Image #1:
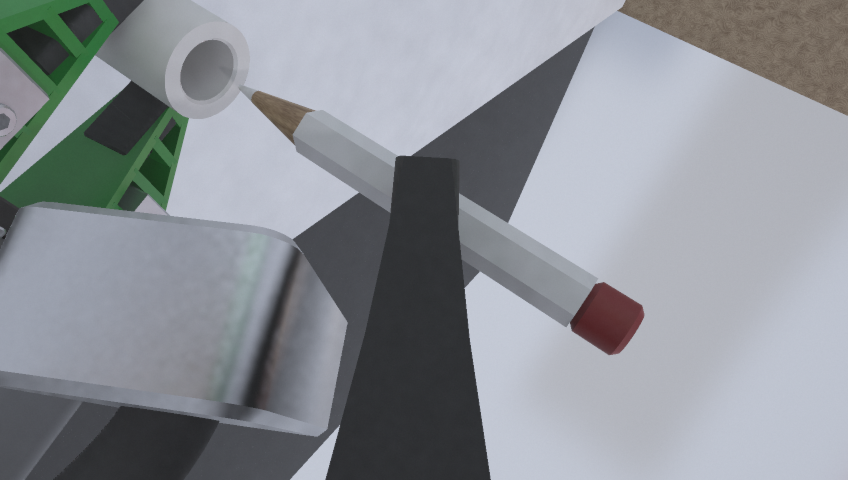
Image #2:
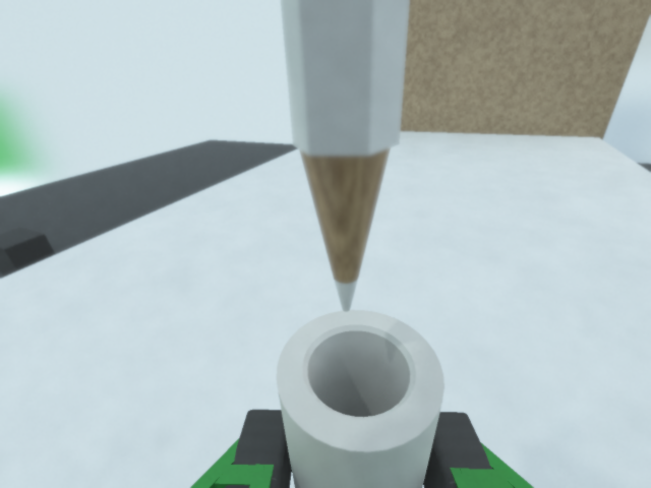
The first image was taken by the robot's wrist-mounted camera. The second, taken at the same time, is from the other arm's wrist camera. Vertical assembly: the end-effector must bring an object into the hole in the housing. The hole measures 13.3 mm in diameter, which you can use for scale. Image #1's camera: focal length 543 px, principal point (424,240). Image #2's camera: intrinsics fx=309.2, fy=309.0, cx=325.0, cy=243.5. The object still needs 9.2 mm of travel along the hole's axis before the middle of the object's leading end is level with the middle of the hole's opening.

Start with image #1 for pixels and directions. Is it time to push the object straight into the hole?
Yes. It's lined up and straight, so push it straight in.
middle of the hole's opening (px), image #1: (210,72)
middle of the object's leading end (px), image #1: (239,86)
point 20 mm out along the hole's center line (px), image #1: (280,117)
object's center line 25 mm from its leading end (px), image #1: (334,146)
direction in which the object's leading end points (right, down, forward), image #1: [-0.80, -0.53, 0.28]
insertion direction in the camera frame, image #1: [-0.80, -0.53, 0.28]
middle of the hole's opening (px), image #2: (358,364)
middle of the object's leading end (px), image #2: (346,308)
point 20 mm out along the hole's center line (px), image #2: (360,226)
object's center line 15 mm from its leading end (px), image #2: (344,184)
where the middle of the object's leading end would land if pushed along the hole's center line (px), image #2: (346,362)
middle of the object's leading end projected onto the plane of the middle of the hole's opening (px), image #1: (208,66)
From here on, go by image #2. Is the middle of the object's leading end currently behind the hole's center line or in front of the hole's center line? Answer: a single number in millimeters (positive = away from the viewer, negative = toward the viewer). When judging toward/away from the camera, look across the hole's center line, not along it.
+0.2
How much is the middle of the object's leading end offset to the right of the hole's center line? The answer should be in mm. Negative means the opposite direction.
-1.5
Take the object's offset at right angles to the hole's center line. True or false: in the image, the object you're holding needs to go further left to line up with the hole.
False
